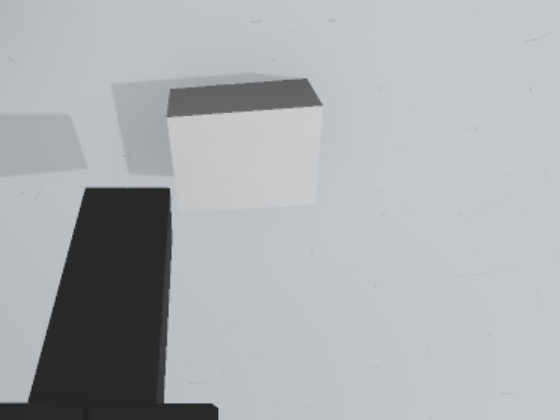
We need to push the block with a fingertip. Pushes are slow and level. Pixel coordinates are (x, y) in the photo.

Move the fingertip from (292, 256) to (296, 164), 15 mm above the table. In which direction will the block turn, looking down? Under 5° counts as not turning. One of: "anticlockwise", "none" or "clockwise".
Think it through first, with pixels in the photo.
In the photo, it goes mostly up.
The center of mass is at (242, 146). Projected to the push's height, it's at (243, 152).
The push's line passes right of the center of mass.
Pushing up, right of the center of mass, turns it counterclockwise.
Answer: anticlockwise
